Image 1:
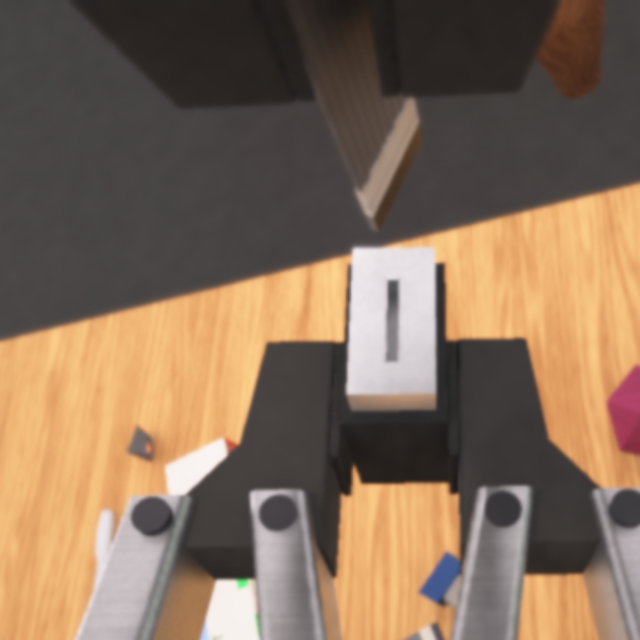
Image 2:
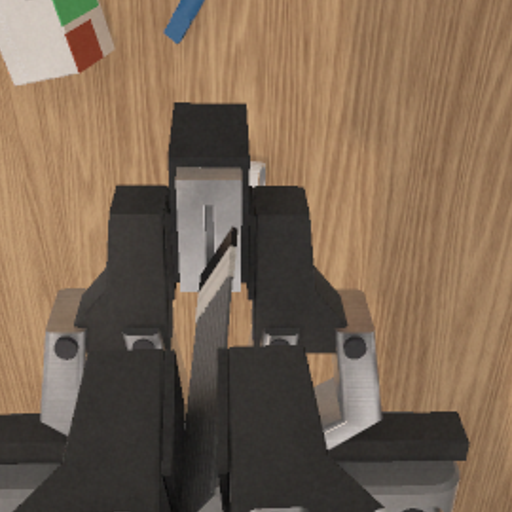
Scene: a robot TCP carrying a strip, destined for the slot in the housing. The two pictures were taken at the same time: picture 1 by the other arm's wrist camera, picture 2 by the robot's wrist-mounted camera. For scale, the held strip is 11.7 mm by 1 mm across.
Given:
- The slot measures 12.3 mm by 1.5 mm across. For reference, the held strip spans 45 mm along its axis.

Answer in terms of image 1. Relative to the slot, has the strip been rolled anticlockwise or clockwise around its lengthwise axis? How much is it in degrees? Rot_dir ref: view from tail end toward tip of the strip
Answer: clockwise, 26°
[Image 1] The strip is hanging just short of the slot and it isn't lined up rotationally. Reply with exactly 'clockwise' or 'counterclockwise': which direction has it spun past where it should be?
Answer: clockwise
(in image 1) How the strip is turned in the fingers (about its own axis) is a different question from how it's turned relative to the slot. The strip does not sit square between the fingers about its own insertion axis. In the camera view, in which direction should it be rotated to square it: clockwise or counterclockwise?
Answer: Counterclockwise
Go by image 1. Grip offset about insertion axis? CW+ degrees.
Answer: +28°
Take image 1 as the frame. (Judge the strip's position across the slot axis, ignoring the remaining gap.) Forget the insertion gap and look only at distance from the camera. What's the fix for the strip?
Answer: Move it toward the camera.
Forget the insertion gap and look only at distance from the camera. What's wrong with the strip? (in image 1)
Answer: Too far from the camera.
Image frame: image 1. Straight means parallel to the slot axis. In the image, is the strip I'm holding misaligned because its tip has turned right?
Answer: Yes
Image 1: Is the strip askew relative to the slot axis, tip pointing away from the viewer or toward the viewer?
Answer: away
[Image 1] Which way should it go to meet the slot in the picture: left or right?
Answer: Left
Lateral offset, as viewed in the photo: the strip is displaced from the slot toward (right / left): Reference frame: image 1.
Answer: Right
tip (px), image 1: [397, 184]
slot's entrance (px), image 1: [392, 317]
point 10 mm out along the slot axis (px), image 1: [386, 273]
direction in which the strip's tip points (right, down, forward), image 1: [0.07, 0.15, 0.99]
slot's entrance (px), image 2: [209, 239]
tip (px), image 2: [218, 252]
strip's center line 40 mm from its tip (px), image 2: [196, 477]
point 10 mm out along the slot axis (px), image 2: [209, 268]
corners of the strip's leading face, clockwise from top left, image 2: [232, 226], [238, 228], [205, 277], [200, 275]
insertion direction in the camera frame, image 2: [-0.04, -0.65, 0.75]
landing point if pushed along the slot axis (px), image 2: [218, 201]
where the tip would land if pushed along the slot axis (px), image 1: [405, 271]
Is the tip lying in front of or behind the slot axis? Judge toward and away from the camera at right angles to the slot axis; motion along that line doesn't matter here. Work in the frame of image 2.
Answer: in front
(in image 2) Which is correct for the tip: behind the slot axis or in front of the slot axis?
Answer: in front
